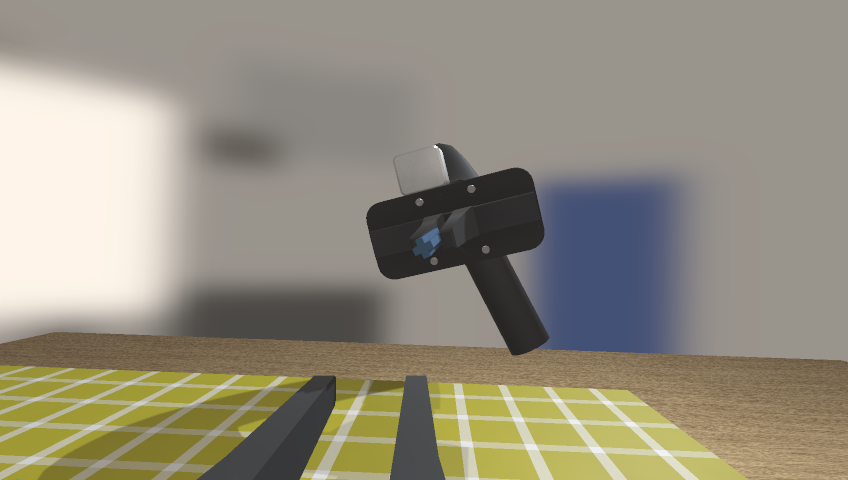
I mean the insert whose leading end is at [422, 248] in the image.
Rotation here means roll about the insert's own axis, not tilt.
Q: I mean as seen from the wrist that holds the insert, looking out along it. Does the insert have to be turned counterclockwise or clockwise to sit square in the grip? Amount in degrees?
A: counterclockwise, 13°
